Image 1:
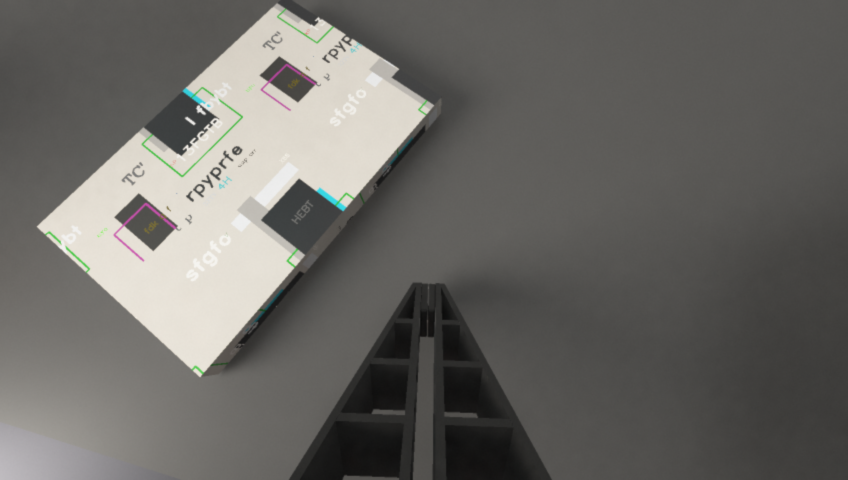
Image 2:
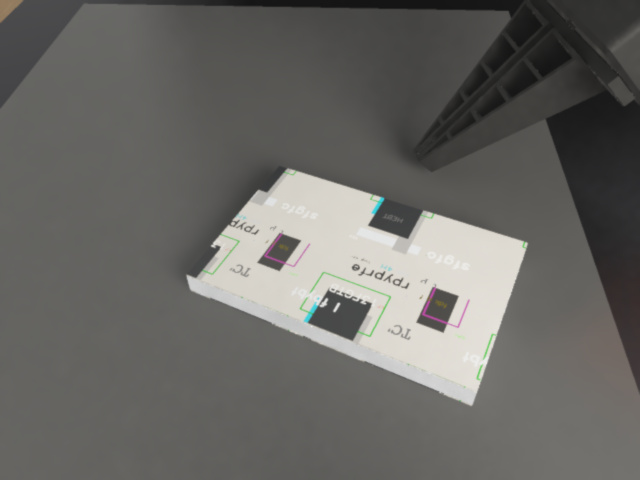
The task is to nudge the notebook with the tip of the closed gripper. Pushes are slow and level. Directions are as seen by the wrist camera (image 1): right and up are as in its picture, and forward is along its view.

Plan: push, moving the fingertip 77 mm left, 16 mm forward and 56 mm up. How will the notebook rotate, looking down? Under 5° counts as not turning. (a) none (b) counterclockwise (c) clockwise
a
